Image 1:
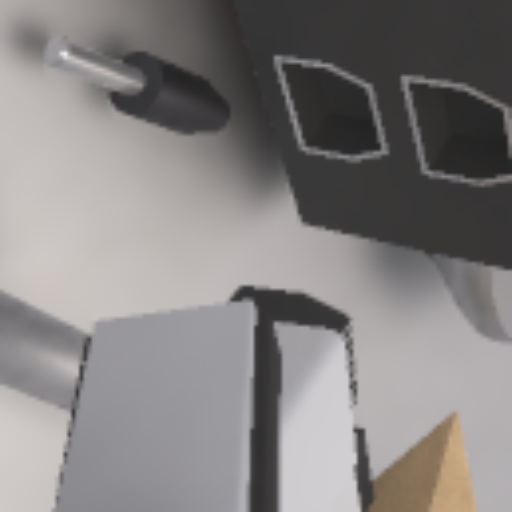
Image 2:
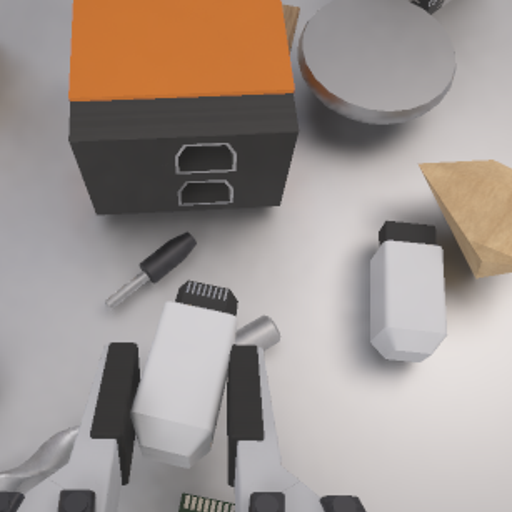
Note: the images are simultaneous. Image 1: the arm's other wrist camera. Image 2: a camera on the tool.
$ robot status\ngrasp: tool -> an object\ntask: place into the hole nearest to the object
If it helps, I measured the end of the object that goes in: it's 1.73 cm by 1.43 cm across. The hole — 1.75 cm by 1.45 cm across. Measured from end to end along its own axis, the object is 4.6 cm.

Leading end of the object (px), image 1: (301, 350)
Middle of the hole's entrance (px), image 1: (462, 134)
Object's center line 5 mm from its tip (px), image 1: (286, 372)
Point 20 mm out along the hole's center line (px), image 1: (403, 227)
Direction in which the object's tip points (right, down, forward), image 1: [0.37, -0.42, 0.83]
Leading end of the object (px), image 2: (208, 296)
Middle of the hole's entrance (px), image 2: (205, 158)
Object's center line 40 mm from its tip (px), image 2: (171, 434)
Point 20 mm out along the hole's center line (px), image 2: (209, 214)
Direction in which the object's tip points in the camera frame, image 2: [0.22, -0.81, 0.55]
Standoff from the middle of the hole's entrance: 45 mm
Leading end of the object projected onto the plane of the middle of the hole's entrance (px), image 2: (199, 162)
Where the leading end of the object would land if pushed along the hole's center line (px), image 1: (448, 122)

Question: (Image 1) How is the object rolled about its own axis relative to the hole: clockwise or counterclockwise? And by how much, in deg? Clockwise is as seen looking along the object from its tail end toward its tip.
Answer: 0°

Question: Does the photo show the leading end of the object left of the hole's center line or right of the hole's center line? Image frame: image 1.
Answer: Left

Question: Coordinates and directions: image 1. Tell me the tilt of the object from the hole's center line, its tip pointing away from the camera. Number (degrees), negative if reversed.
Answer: 19

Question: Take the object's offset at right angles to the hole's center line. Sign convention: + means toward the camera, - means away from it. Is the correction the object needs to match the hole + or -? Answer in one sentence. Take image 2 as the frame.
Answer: The correction is +.

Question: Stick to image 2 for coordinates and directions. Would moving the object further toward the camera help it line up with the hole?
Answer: Yes
